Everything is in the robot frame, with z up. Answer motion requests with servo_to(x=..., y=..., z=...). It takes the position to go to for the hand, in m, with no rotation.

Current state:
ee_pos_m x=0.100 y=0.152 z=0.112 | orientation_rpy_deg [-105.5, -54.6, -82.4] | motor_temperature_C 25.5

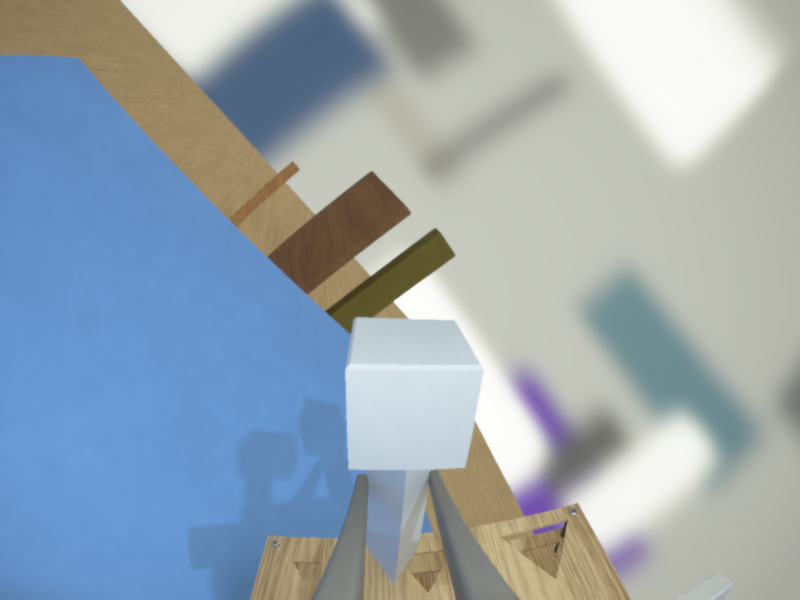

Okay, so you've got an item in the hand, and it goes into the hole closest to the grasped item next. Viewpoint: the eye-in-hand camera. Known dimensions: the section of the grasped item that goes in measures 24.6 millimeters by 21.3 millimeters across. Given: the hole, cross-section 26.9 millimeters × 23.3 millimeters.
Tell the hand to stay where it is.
servo_to(x=0.100, y=0.152, z=0.112)
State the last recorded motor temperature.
25.5 C
